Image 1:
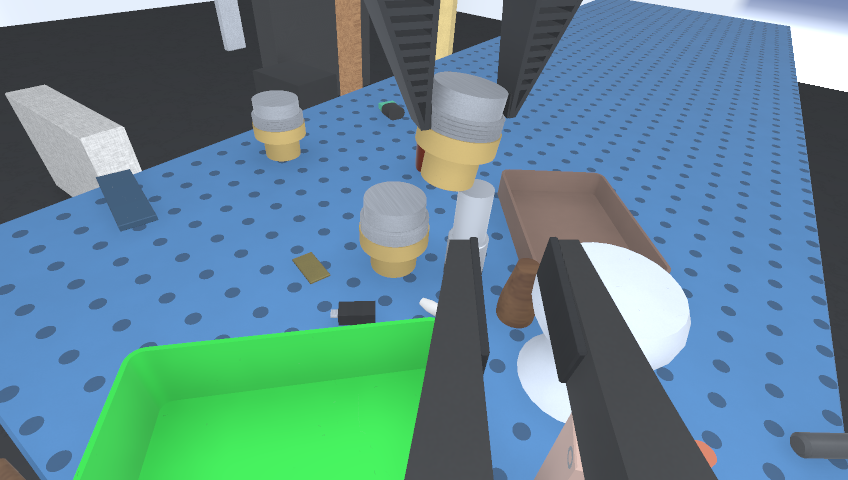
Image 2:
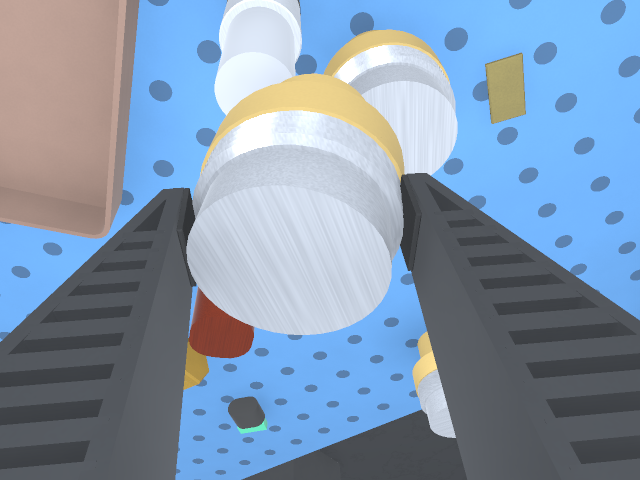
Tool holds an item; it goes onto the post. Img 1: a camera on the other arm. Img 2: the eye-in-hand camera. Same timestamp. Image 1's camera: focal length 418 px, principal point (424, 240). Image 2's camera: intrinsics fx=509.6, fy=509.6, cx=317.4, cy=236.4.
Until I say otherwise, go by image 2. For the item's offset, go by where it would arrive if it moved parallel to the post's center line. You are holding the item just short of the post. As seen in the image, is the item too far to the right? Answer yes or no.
Yes
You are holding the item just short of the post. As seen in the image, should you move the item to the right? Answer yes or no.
No
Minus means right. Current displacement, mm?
-18.1 mm
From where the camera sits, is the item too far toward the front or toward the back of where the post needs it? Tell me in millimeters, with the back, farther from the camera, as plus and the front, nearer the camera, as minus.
+9.6 mm
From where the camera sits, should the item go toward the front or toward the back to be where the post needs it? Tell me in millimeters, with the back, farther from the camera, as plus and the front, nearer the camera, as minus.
-9.6 mm
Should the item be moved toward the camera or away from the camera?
toward the camera
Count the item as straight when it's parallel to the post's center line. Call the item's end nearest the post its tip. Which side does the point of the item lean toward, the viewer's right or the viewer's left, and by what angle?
The viewer's right, 8.0°
